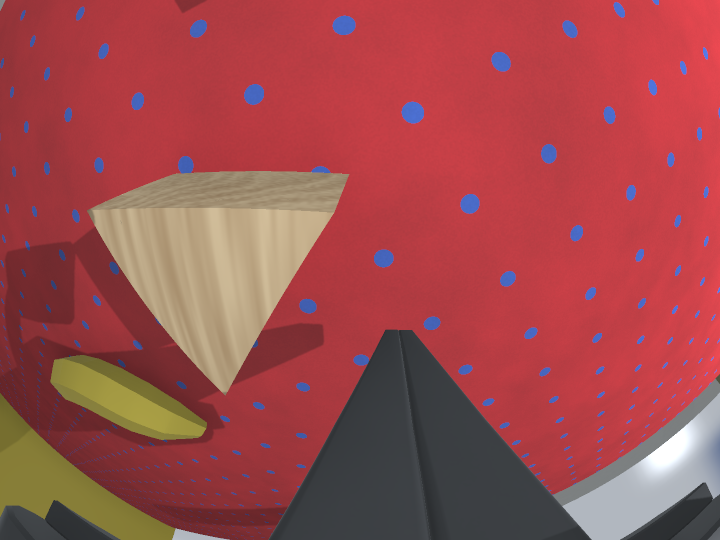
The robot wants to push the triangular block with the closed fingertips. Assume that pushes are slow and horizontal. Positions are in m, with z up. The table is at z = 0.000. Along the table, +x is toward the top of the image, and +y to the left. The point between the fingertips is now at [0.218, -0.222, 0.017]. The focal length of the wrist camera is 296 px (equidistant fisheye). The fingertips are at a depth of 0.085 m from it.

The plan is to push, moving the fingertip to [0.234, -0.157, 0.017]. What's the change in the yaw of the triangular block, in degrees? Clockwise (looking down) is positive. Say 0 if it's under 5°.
56
